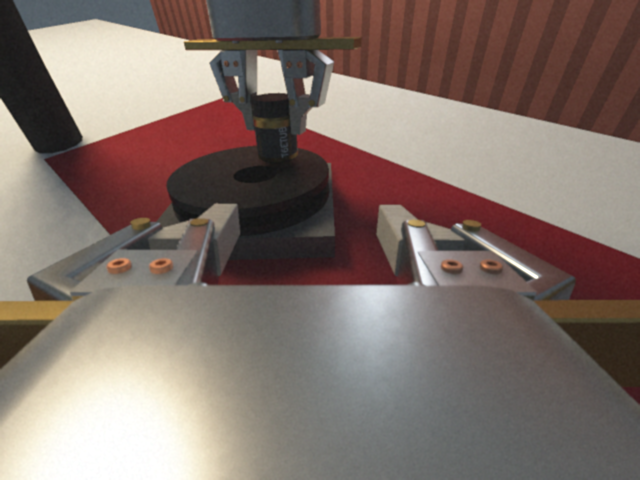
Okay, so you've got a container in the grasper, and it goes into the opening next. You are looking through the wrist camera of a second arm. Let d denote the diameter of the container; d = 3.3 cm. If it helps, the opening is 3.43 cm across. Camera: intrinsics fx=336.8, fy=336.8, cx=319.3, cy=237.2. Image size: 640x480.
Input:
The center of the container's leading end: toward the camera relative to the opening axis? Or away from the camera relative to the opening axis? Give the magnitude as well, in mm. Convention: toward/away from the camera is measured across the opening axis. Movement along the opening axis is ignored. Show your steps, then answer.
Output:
Leading end at (278, 156), opening at (255, 173)
Gap along the axis ≈ 4.5 mm
Pushed straight in, it lands at (279, 162)
Its miss has a component of 9.4 px away from the camera
Scale that way ≈ 0.46 px/mm
Offset = 9.4 / 0.46 = 20.4 mm
Answer: 20.4 mm away

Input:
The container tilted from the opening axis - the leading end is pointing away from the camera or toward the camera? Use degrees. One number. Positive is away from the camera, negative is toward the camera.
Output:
0

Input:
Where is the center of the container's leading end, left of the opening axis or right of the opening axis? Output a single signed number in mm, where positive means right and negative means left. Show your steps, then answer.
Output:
Leading end at (278, 156), opening at (255, 173)
Gap along the axis ≈ 4.5 mm
Pushed straight in, it lands at (279, 162)
Its miss has a component of 24.9 px right
Scale that way ≈ 1.24 px/mm
Offset = 24.9 / 1.24 = 20.1 mm
Answer: 20.1
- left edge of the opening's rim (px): (233, 176)
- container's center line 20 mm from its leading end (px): (275, 132)
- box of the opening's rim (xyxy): [233, 165, 277, 183]
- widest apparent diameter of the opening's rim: 44 px
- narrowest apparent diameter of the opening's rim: 17 px
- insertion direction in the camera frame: [0.04, 0.83, 0.55]
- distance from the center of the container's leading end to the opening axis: 28.6 mm
